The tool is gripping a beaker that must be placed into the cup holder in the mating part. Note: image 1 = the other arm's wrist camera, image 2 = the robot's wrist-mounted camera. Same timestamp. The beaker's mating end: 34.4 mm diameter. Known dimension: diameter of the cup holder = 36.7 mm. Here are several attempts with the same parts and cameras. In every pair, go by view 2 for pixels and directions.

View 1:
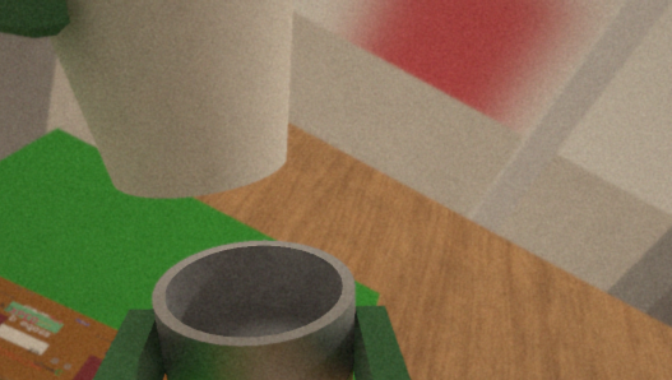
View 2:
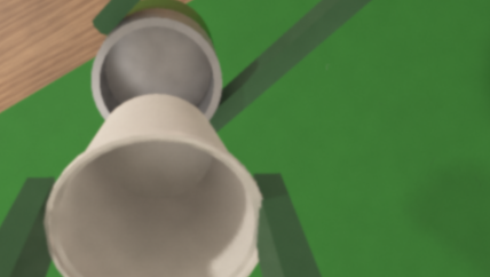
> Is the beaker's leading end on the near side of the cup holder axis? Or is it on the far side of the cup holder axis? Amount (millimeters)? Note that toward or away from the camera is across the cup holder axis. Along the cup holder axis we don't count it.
Far side, 12 mm

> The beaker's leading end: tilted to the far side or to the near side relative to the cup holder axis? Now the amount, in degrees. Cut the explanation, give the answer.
Near side, 3.3°
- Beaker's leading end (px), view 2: (157, 149)

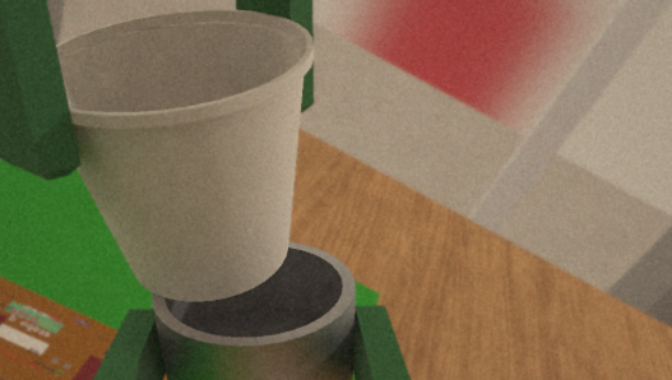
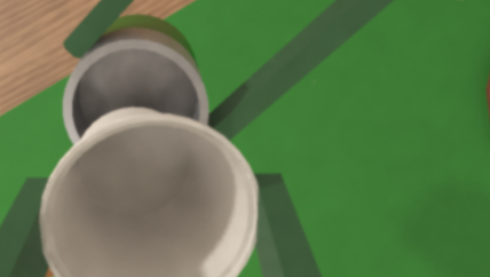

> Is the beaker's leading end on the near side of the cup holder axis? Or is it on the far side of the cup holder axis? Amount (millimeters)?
Far side, 15 mm

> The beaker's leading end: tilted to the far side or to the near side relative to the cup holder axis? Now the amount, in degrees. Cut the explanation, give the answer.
Far side, 5.8°
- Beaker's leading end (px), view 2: (134, 164)

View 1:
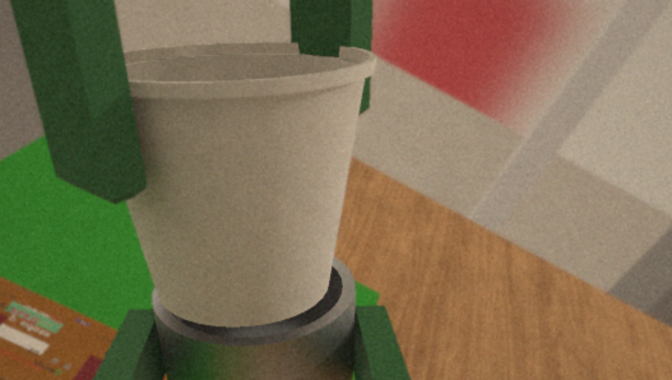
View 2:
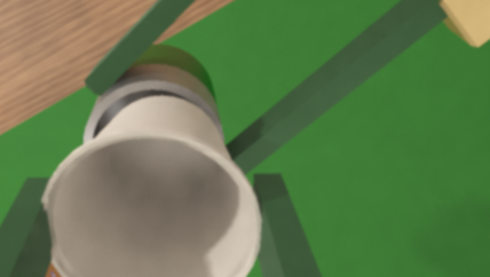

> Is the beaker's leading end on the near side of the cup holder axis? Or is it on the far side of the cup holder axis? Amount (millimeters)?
0 mm

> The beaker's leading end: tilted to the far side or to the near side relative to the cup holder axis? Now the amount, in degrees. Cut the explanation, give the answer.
Near side, 2.0°
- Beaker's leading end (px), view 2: (163, 151)
